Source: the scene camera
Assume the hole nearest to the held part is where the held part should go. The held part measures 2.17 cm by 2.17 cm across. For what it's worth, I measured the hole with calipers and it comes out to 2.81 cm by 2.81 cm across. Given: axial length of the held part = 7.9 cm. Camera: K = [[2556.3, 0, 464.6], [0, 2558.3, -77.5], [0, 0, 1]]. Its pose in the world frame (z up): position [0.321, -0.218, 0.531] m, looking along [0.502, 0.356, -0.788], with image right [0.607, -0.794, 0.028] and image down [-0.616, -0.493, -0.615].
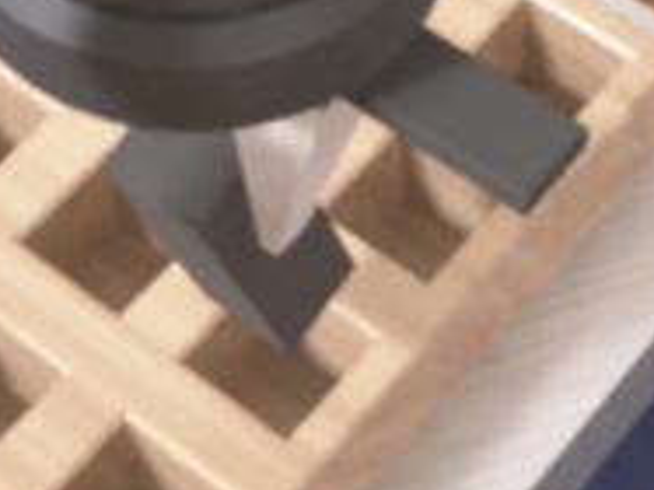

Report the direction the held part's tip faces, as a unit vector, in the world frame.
[0.28, 0.01, -0.96]
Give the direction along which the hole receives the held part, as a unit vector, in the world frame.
[0.00, 0.00, -1.00]
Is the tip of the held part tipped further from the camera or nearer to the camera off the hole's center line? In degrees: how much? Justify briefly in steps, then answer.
Tip at [280, 281]
50 mm back along its center line: [224, 200]
If it were straight, that would be at [272, 140]
The difference has a component of 50.6 px nearer to the camera
At about 4.76 px/mm, that's 50.6 / 4.76 = 10.6 mm
Its upper end leans asin(10.6 / 50) = 12° that way, so its tip points further from the camera
So: Further, 12 degrees
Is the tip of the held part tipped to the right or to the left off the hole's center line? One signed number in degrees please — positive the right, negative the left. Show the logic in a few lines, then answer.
Tip at [280, 281]
50 mm back along its center line: [224, 200]
If it were straight, that would be at [272, 140]
The difference has a component of 51.2 px to the left
At about 5.63 px/mm, that's 51.2 / 5.63 = 9.1 mm
Its upper end leans asin(9.1 / 50) = 10° that way, so its tip points to the right
So: +10
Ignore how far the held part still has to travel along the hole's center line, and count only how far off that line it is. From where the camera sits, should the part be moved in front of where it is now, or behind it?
in front
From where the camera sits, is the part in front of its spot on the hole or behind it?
behind
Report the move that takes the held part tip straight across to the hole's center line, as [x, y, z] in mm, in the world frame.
[-1.6, -0.1, 0.0]
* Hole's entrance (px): [279, 347]
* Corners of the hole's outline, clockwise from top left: [271, 262], [377, 337], [288, 437], [180, 358]
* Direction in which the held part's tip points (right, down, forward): [0.13, 0.41, 0.90]
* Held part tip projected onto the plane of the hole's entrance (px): [284, 341]
